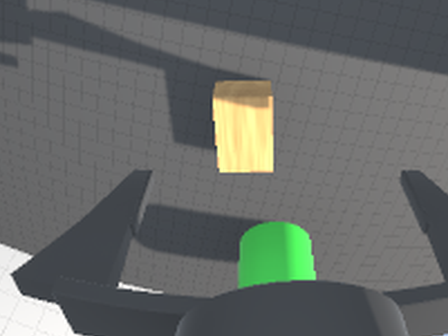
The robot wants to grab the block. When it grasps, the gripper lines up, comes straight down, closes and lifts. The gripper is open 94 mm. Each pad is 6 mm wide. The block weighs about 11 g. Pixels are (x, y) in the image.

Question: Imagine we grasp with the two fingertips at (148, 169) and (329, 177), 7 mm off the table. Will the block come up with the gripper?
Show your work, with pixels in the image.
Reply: Way in: clear.
Between the pads: nothing. They close 7 mm to the side of it.
Answer: No.
